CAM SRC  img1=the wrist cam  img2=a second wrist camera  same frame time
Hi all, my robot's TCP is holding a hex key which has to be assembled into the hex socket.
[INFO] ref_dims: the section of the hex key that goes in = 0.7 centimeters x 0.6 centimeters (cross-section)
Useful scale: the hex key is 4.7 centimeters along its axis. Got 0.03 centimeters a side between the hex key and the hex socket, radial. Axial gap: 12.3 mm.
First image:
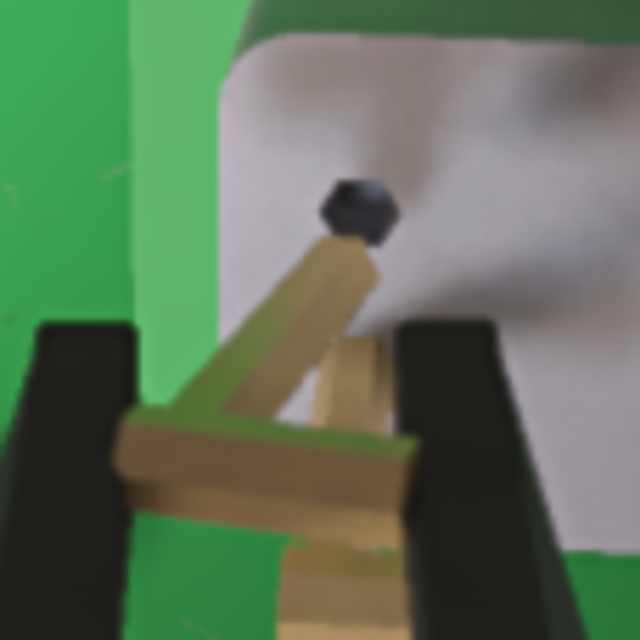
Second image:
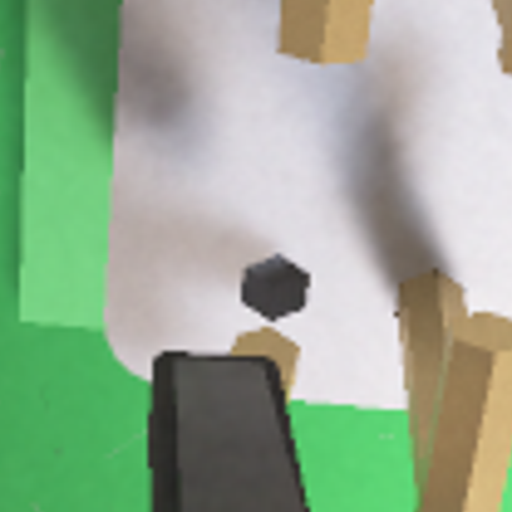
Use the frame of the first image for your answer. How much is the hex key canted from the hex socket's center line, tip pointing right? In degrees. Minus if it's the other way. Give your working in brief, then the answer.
Tip at [342, 271]
30 mm back along its center line: [240, 392]
If it were straight, that would be at [312, 460]
The difference has a component of 82.1 px left
At about 14.16 px/mm, that's 82.1 / 14.16 = 5.8 mm
Its rear end leans asin(5.8 / 30) = 11° that way, so its tip points right
=> 11
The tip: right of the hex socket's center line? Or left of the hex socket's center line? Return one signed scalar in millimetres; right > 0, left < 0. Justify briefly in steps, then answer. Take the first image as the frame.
Tip at [342, 271], hex socket at [359, 213]
Gap along the axis ≈ 12.3 mm
Pushed straight in, it lands at [351, 208]
Its miss has a component of 8.8 px left
Scale that way ≈ 11.35 px/mm
Offset = 8.8 / 11.35 = 0.8 mm
=> -0.8
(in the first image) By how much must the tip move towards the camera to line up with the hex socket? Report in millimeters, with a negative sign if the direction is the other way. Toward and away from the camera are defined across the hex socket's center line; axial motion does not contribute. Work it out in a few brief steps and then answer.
The first image: tip at [342, 271], hex socket at [359, 213]
The second image: tip at [267, 352], hex socket at [275, 288]
Let g be the gap along the axis, d the offset away from the first image's camera, and s the offset to the right in the first image
s ≈ -0.8 mm
In the first image it looks 4.9 mm out along the axis: 0.42 g + 0.91 d = 4.9
In the second image it looks -0.5 mm across the axis (right is positive): 0.98 d + 0.19 s = -0.5
Solving: g = 12.4 mm, d = -0.4 mm
=> -0.4
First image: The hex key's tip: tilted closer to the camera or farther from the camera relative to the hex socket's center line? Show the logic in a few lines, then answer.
Tip at [342, 271]
30 mm back along its center line: [240, 392]
If it were straight, that would be at [312, 460]
The difference has a component of 49.8 px closer to the camera
At about 12.54 px/mm, that's 49.8 / 12.54 = 4.0 mm
Its rear end leans asin(4.0 / 30) = 8° that way, so its tip points farther from the camera
=> Farther
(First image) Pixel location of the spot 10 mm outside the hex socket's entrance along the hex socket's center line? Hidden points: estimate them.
[352, 263]
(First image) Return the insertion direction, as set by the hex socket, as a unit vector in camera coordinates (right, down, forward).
[0.08, -0.29, 0.95]
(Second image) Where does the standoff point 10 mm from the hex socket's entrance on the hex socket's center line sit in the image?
[273, 334]
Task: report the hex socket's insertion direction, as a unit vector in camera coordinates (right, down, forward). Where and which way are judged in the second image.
[0.08, -0.51, 0.86]
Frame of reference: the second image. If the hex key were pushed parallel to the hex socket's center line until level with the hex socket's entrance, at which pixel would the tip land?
[270, 294]
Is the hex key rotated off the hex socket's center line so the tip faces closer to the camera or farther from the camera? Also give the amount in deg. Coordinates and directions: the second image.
Can't tell exactly from this view: somewhere between 22 deg closer and 15 deg farther. I'd look again from closer, or from another side.
